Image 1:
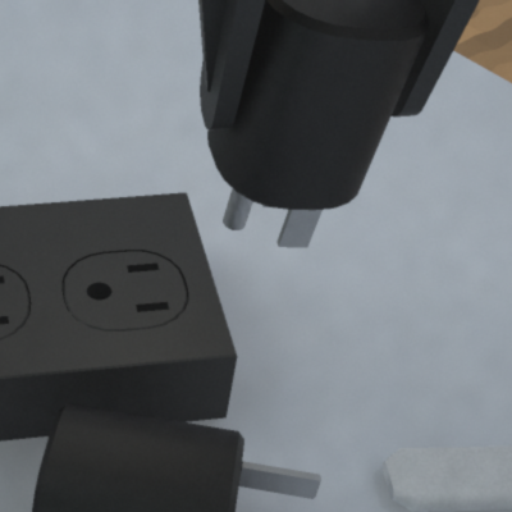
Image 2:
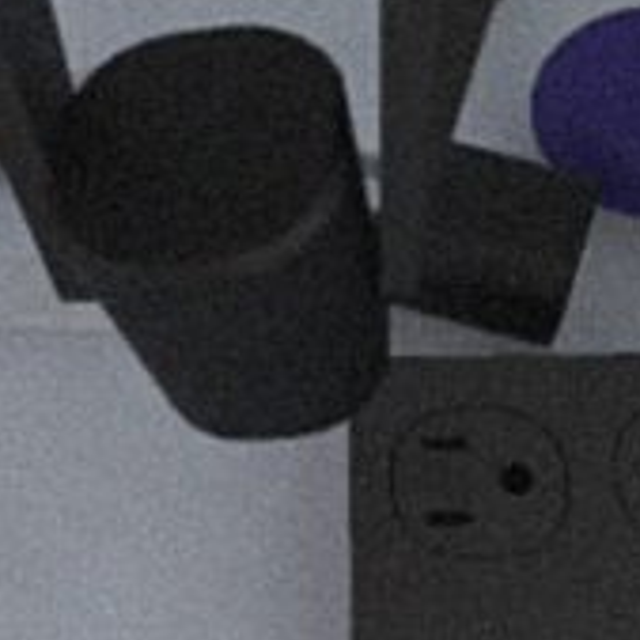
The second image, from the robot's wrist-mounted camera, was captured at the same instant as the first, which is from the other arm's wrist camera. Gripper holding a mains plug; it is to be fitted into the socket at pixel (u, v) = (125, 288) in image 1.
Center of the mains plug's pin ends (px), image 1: [260, 225]
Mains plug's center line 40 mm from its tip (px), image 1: [320, 48]
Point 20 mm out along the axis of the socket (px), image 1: [128, 219]
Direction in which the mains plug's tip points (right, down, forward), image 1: [-0.15, 0.66, 0.74]
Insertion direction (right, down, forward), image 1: [-0.02, 0.65, 0.76]
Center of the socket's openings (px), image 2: [479, 479]
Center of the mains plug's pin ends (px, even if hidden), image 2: [301, 389]
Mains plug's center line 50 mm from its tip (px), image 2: [198, 149]
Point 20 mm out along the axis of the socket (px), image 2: [494, 424]
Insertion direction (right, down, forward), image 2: [0.00, 0.44, 0.90]
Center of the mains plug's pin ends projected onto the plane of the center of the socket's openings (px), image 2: [309, 449]
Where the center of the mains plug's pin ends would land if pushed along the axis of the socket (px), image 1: [247, 296]
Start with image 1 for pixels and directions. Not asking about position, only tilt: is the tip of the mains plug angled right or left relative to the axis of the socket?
Left
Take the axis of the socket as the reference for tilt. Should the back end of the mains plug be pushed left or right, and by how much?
Left, 7°
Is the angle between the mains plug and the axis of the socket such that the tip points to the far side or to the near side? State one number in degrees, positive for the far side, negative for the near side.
-2
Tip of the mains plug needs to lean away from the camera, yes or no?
Yes
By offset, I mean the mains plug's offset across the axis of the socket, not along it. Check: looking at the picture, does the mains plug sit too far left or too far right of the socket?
Too far right
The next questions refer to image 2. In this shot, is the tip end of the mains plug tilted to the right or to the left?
It's tilted to the right.
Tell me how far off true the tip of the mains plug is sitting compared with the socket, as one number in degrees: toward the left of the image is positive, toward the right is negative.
-8°
